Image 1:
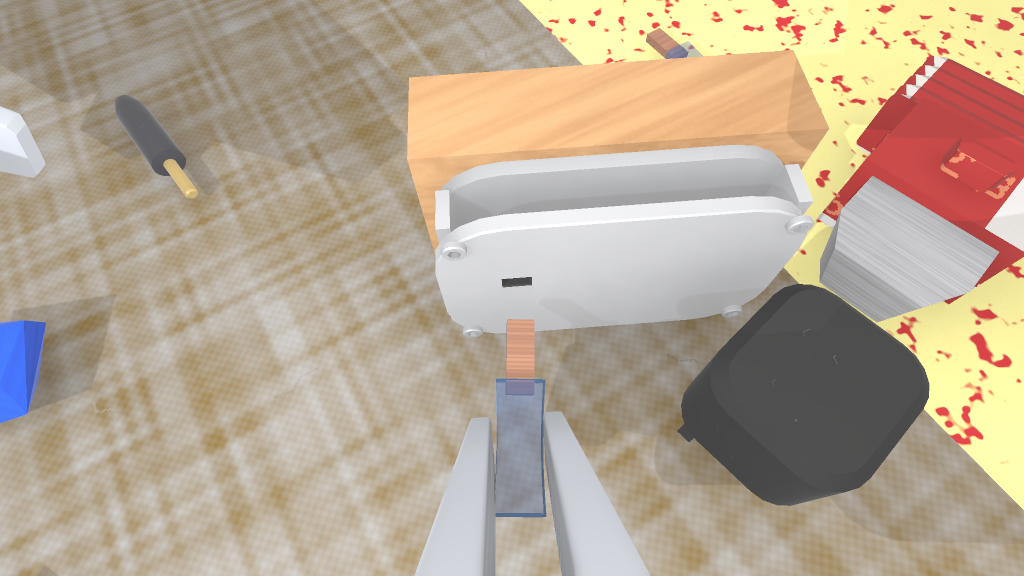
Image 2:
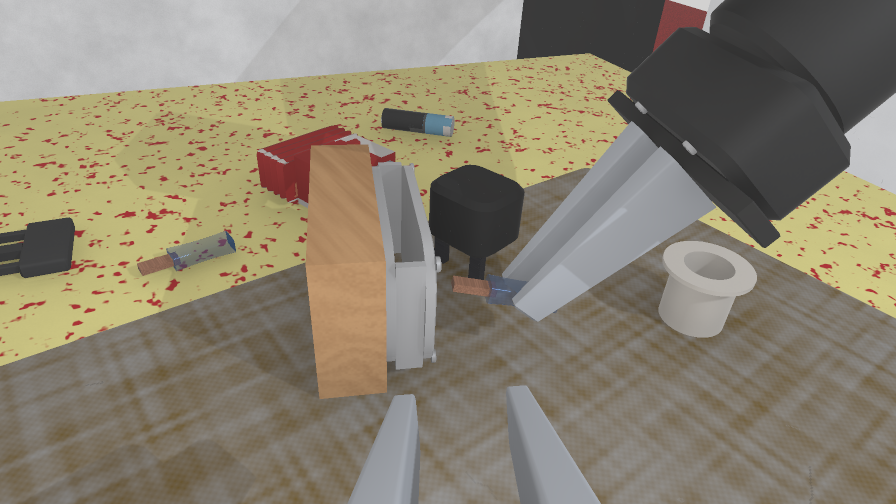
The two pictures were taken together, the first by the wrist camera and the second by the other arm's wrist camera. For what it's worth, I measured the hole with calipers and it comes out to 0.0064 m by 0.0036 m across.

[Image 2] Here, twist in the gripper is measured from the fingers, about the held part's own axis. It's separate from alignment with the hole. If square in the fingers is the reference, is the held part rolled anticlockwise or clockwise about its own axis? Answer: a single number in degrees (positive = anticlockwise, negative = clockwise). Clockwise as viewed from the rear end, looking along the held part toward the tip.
-4.0

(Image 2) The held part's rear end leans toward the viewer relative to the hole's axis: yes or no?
no

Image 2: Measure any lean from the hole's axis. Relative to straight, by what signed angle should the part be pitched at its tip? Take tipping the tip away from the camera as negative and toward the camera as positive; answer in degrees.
-2.8°

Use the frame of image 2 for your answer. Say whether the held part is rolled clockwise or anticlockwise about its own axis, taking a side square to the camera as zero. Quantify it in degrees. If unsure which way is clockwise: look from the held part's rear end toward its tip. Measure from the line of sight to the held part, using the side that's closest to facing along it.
Can't tell exactly from this view: somewhere between 14.0 deg anticlockwise and 43.0 deg anticlockwise. I'd look again from closer, or from another side.

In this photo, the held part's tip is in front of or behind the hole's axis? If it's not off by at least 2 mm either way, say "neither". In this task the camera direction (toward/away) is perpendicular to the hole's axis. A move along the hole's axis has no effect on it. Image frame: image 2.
neither

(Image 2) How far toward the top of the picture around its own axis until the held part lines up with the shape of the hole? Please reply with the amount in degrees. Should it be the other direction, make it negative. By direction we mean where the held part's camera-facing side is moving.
-4.5

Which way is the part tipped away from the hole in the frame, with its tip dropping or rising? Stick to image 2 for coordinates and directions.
rising

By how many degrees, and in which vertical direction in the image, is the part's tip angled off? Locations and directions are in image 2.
11.8° up
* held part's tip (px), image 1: (520, 320)
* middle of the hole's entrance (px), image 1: (517, 282)
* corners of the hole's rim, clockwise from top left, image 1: (502, 279), (530, 277), (530, 284), (503, 286)
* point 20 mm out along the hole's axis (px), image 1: (523, 363)
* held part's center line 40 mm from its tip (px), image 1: (519, 508)
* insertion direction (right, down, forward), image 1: [-0.07, -0.88, 0.46]
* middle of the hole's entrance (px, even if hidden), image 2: (428, 281)
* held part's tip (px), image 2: (452, 283)
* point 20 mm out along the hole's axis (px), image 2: (481, 278)
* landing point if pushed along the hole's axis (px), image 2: (428, 285)
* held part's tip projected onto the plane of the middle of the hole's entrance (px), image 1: (517, 285)
